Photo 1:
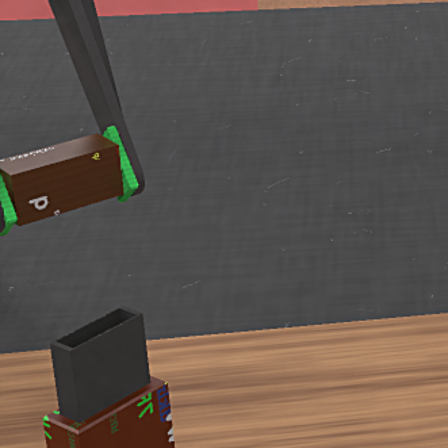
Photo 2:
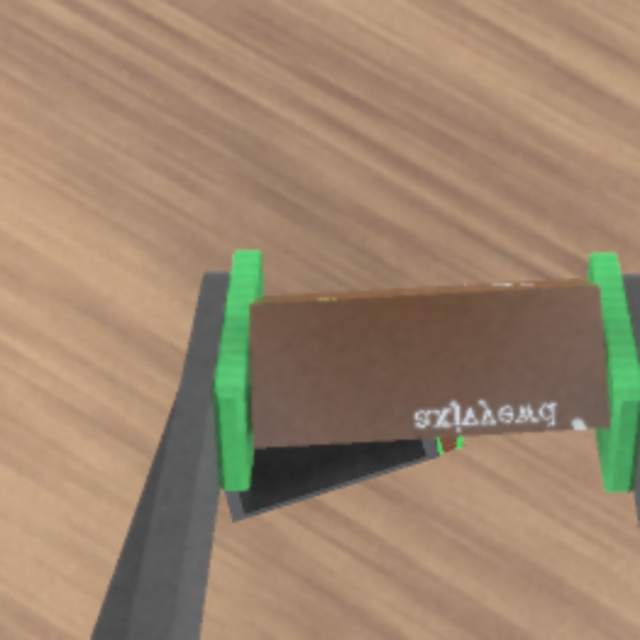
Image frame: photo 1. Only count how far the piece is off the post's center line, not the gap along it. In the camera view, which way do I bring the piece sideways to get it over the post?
To the right
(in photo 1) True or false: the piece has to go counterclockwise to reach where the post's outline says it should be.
True.
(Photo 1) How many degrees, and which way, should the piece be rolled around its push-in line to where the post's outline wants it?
14° counterclockwise.
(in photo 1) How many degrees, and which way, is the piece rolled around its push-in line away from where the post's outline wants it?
14° clockwise.
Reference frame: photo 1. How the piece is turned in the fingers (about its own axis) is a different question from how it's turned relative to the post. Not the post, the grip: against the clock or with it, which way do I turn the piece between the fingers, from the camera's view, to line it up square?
with
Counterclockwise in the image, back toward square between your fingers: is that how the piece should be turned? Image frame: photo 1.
No
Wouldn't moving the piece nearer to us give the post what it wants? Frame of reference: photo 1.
No
